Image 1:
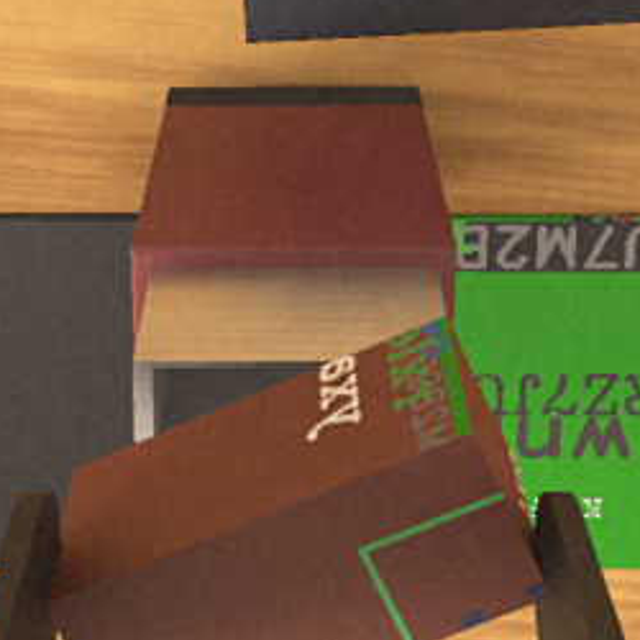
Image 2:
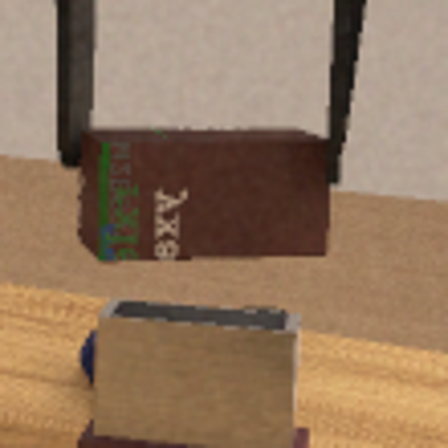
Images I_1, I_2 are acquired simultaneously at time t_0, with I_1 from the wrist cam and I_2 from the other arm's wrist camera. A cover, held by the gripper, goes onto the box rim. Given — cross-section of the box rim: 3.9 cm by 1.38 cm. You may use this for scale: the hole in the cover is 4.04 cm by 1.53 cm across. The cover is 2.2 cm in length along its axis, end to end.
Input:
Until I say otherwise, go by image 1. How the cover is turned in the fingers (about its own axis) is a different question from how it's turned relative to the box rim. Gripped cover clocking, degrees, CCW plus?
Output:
+25°

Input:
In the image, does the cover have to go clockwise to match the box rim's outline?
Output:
Yes.

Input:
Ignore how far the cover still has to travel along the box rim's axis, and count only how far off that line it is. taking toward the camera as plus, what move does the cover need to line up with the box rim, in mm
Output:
-2.5 mm

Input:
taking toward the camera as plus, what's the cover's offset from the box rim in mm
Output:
+2.5 mm
